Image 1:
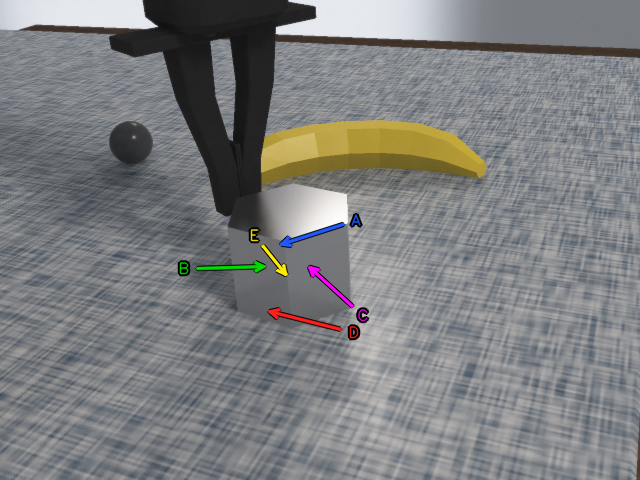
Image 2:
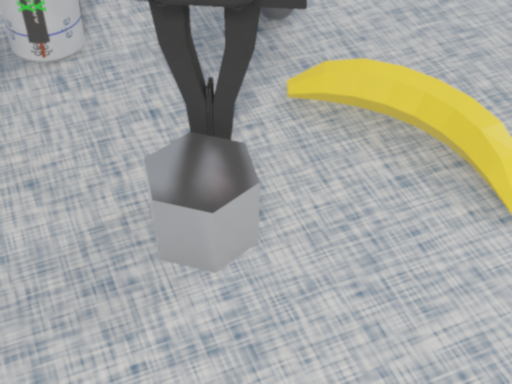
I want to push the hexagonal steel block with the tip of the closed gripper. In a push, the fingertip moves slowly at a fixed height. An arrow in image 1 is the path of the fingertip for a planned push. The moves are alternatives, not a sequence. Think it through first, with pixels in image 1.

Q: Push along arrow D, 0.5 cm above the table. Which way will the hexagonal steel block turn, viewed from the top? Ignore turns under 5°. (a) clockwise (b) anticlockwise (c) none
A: Center of mass: (292, 252)
Path: (339, 329) to (270, 311)
Looking along the push, its line passes 2.6 cm left of the center of mass.
Pushing on the left turns it clockwise.
Answer: a

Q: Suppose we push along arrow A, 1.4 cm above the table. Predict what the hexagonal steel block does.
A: Center of mass: (292, 252)
Path: (343, 224) to (281, 244)
Looking along the push, its line passes 2.5 cm right of the center of mass.
Pushing on the right turns it counterclockwise.
Answer: It slides, and turns counterclockwise by about 35° (seen from above).
